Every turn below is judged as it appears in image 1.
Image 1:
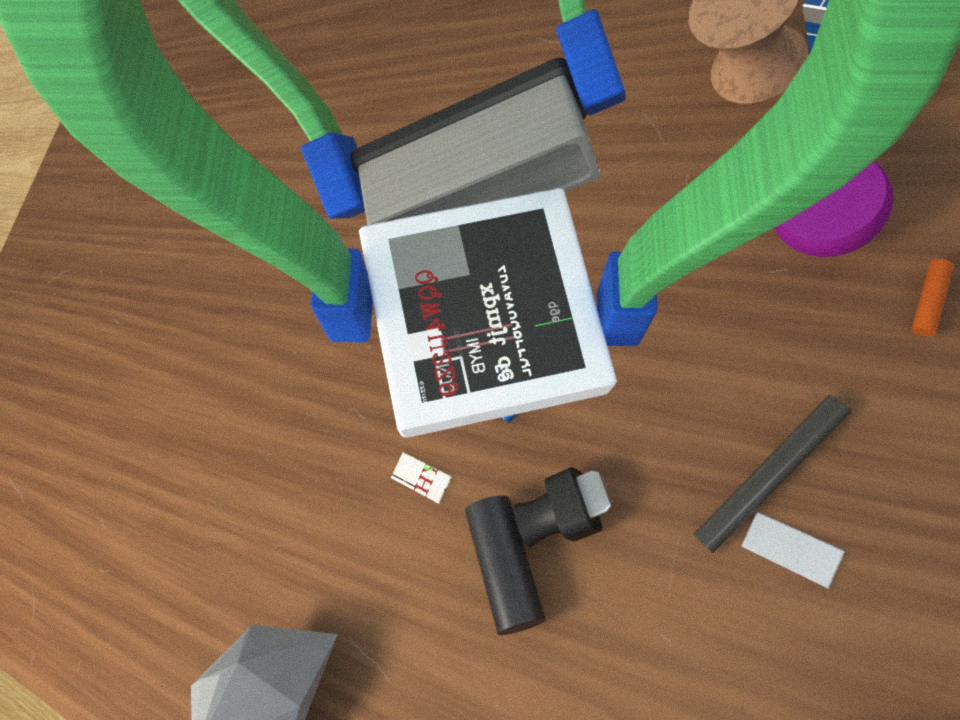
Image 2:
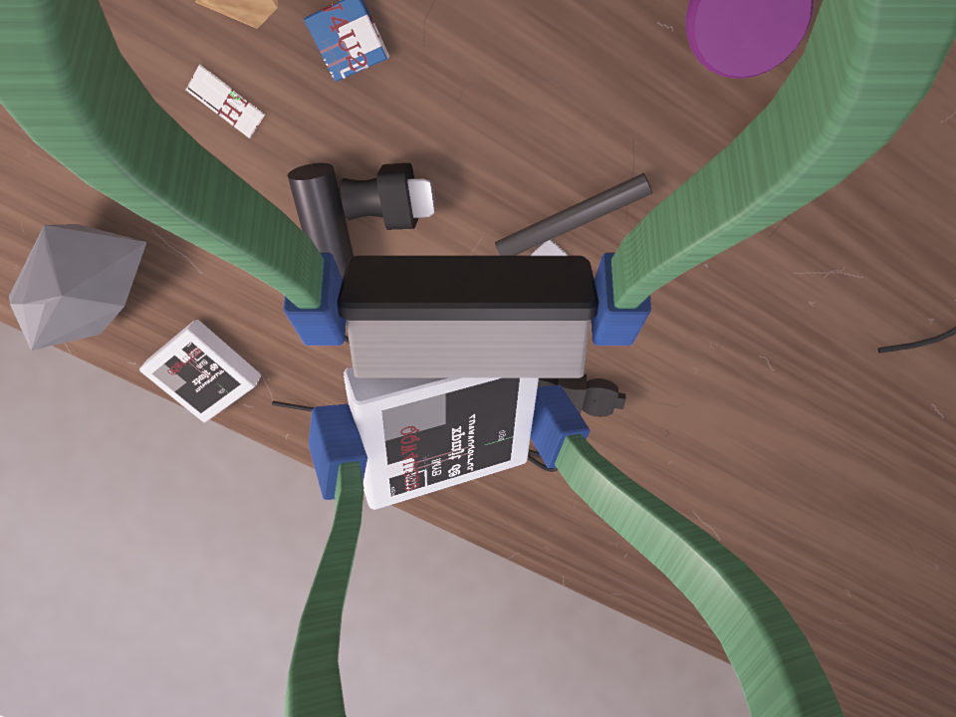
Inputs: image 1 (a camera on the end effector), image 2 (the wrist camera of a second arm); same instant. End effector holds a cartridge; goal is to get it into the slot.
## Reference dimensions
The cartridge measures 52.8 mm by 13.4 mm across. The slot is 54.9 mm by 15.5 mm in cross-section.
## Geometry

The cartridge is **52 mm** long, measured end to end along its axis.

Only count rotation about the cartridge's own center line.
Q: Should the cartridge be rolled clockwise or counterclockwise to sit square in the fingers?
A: counterclockwise
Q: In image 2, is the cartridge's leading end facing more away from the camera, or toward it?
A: toward
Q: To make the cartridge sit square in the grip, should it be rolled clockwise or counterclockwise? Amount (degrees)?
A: counterclockwise, 1.5°
